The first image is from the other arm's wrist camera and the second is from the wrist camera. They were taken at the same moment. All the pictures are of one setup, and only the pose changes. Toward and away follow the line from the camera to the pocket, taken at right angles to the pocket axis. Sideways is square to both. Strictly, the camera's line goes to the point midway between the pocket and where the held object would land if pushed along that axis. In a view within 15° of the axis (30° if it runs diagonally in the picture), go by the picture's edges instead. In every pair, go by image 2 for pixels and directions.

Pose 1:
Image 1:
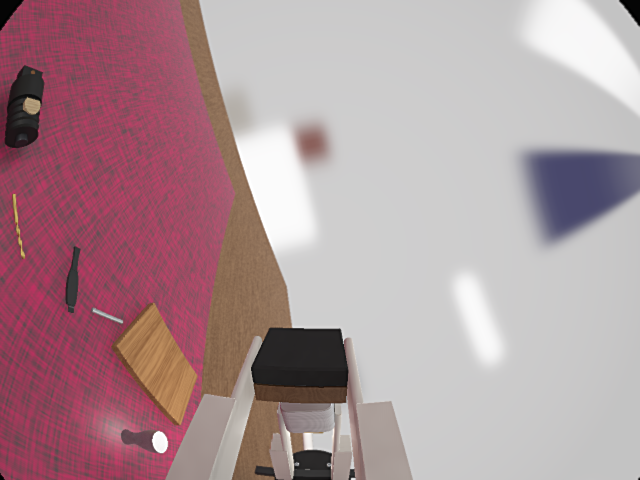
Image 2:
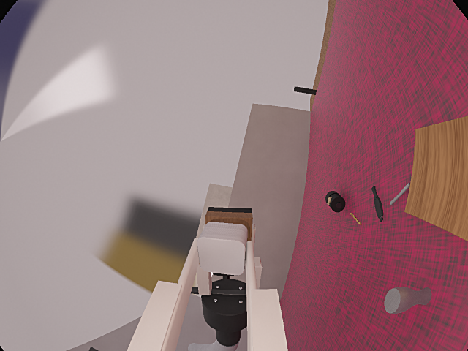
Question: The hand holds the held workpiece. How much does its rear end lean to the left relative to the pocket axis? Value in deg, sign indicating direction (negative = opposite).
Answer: 6
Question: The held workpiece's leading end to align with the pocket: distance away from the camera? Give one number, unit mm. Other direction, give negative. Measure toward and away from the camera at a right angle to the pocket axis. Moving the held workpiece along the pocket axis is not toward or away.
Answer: 17
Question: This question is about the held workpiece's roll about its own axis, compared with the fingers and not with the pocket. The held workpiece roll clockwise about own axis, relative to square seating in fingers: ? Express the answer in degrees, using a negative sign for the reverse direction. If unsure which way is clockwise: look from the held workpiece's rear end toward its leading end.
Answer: -1
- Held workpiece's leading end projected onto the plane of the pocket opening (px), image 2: (228, 223)

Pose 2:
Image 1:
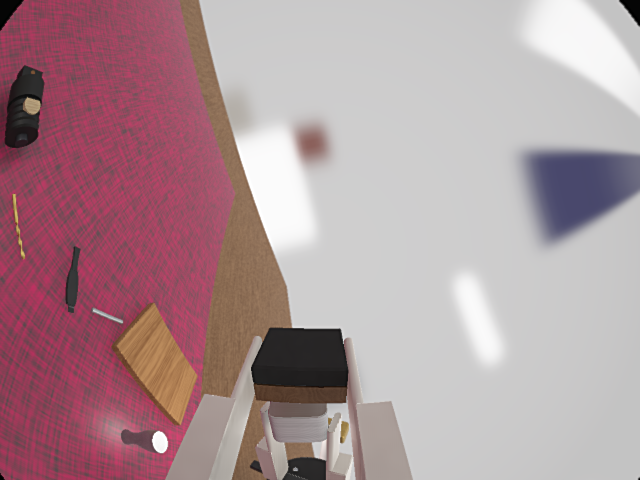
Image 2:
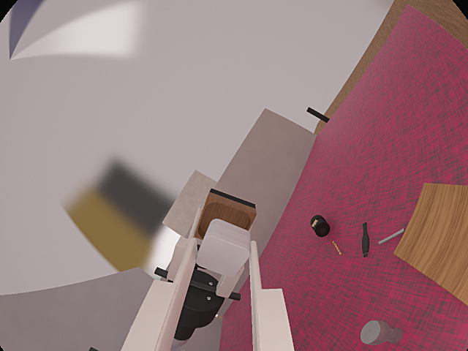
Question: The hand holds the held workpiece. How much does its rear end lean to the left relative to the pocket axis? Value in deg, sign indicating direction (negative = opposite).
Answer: 4
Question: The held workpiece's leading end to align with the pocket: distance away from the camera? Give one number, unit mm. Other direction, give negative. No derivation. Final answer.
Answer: -2
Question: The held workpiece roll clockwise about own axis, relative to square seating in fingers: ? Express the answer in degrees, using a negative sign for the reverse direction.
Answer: 22
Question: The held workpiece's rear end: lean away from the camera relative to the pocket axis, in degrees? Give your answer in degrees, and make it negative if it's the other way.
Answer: 3
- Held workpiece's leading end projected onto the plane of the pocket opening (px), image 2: (227, 229)

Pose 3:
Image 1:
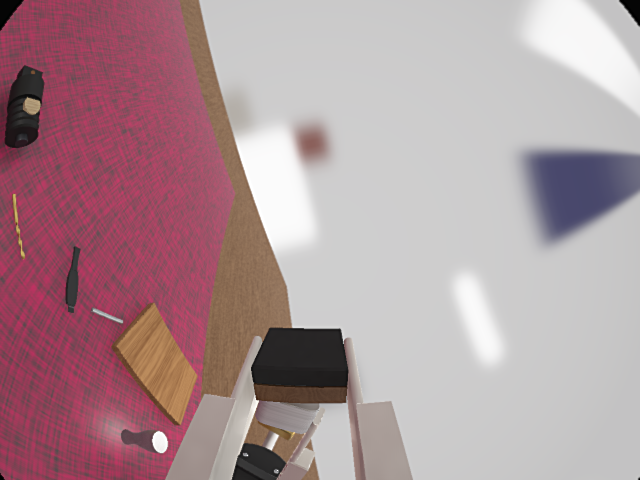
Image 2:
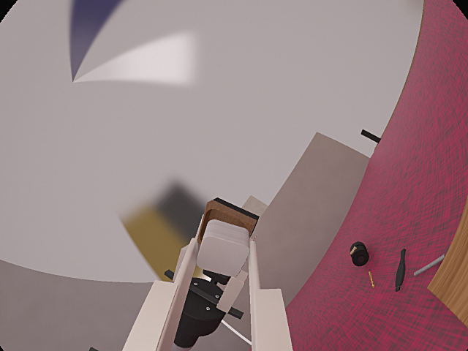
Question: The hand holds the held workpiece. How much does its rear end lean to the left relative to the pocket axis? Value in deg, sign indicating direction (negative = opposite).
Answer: -20
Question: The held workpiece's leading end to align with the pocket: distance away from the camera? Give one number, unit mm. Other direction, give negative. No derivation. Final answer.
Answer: 6
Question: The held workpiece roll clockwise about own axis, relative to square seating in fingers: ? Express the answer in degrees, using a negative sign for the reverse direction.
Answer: 17
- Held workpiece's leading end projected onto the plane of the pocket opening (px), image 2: (229, 234)

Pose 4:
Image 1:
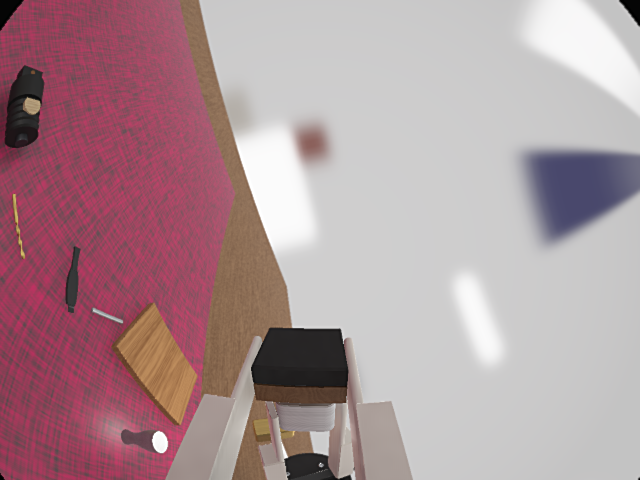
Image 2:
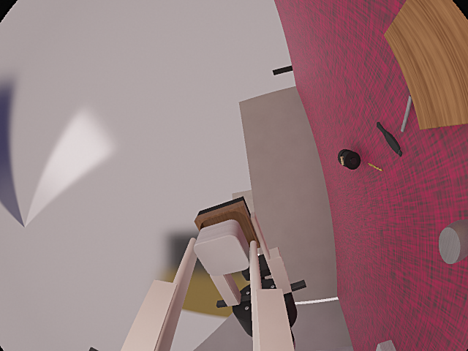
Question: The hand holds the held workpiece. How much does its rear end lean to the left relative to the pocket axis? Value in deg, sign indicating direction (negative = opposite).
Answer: 0
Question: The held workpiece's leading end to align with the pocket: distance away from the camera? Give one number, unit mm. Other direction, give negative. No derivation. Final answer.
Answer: 1
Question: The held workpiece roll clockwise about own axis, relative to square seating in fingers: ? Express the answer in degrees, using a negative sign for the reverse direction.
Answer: -23
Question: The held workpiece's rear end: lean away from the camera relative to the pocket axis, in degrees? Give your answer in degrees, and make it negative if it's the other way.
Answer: 0
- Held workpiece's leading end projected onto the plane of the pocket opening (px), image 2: (225, 234)

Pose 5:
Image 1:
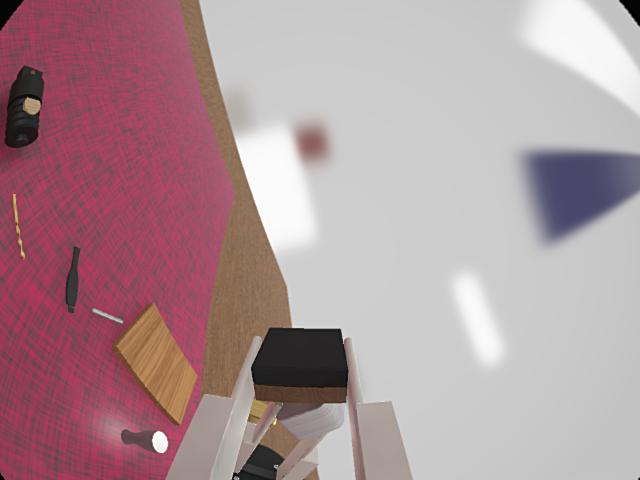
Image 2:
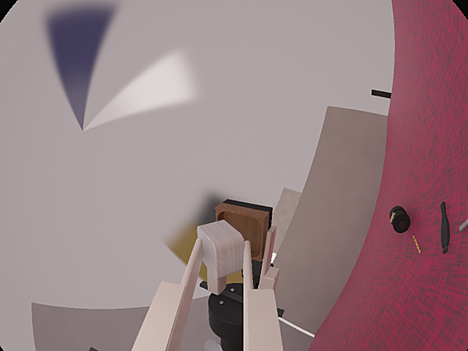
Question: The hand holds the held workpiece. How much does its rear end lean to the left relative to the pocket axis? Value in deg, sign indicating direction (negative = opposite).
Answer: 26
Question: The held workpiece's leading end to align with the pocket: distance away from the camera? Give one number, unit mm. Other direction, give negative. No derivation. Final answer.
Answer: 2
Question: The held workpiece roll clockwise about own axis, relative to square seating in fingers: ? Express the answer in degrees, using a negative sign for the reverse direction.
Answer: -2
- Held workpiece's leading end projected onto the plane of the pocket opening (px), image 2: (240, 235)
